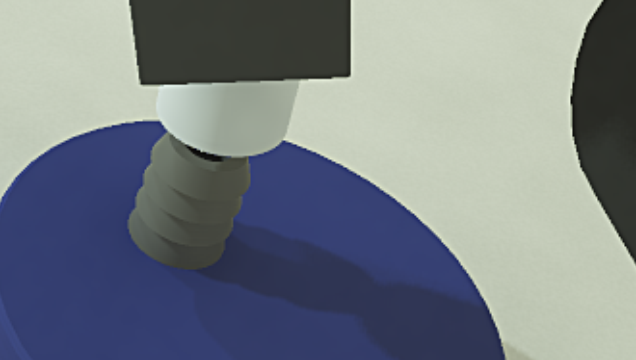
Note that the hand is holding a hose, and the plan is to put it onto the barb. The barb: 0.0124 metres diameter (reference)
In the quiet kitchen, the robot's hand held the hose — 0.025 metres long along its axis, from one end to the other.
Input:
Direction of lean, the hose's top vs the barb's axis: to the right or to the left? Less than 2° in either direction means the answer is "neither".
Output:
Left

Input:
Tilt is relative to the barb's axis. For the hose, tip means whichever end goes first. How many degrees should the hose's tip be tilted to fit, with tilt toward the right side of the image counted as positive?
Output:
-6°

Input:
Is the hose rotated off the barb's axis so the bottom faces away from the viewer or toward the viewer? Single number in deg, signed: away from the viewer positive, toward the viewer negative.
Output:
2

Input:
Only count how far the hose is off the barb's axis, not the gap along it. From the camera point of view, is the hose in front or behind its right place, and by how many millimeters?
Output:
In front, 3.2 mm

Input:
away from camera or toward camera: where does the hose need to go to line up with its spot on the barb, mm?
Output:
away from camera, 3.2 mm
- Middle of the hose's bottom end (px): (221,117)
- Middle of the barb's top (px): (208,144)
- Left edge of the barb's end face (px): (170,130)
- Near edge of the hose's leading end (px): (208,154)
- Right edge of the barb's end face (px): (247,158)
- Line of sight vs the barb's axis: 55°
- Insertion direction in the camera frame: [-0.26, 0.81, 0.52]
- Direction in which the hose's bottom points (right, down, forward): [-0.15, 0.83, 0.53]

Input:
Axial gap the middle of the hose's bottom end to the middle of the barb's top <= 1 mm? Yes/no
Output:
No
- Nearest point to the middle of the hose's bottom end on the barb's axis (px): (224,101)
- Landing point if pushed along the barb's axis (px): (205,160)
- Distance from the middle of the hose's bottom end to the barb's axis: 3.2 mm
